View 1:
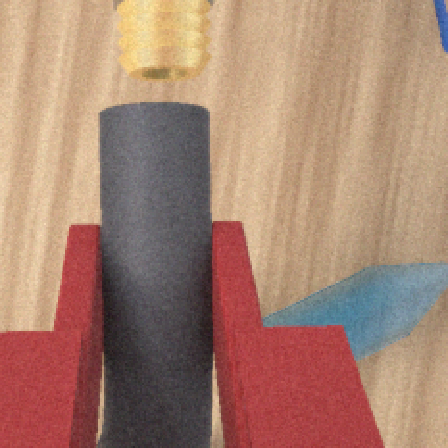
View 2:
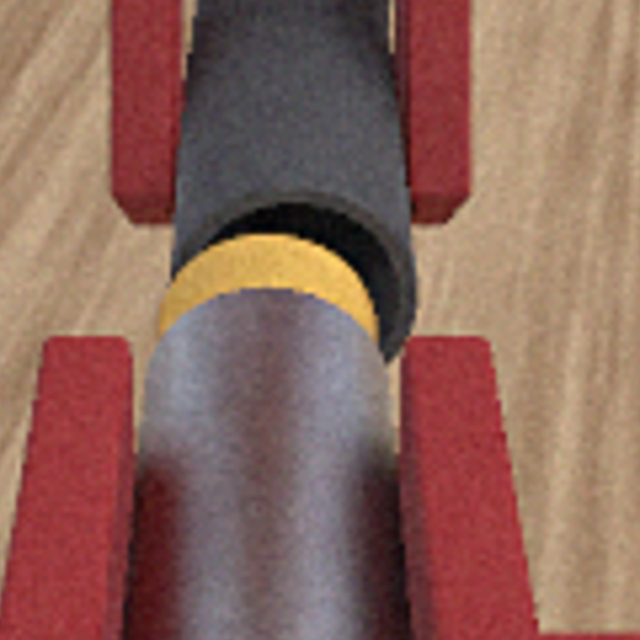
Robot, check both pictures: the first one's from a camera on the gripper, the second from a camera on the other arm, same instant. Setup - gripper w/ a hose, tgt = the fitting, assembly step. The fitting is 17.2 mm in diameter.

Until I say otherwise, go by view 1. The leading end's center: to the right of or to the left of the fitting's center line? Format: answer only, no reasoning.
left

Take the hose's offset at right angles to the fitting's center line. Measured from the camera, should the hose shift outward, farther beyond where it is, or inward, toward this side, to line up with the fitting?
Inward

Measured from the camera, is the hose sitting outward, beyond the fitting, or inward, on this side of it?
Outward
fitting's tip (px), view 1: (165, 73)
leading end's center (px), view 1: (153, 111)
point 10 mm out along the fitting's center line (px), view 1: (166, 128)
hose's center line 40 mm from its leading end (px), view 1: (157, 325)
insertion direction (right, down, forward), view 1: [-0.02, -1.00, -0.01]
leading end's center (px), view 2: (293, 299)
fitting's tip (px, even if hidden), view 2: (266, 315)
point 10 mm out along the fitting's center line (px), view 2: (266, 258)
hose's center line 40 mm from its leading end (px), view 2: (289, 106)
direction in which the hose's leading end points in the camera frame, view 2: [0.00, 0.54, -0.84]
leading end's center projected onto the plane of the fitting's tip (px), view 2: (294, 338)
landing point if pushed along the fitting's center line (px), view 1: (153, 76)
